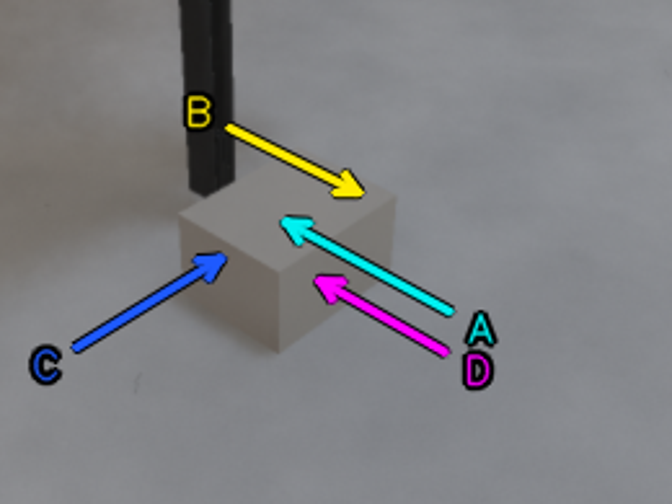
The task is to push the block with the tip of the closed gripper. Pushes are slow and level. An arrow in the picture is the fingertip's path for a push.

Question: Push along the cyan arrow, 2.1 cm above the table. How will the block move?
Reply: It slides along with almost no turn.
